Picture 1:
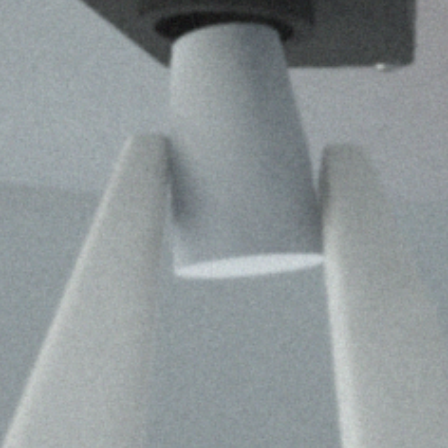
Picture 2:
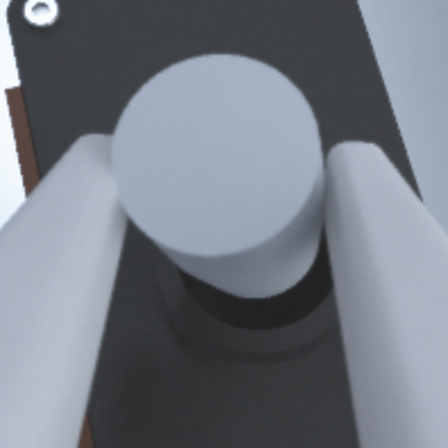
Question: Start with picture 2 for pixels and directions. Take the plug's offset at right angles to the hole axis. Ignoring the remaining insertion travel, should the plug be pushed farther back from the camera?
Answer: No.
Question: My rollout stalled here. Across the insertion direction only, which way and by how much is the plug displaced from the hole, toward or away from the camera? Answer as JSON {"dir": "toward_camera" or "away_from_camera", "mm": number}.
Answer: {"dir": "away_from_camera", "mm": 1.3}
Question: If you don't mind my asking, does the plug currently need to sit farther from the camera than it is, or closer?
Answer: closer
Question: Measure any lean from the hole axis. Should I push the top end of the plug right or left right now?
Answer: Right
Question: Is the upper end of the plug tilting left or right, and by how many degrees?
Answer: Left, 8 degrees
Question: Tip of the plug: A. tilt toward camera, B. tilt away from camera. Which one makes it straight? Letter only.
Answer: A
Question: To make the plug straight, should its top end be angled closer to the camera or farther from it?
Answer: It should be angled farther from the camera.
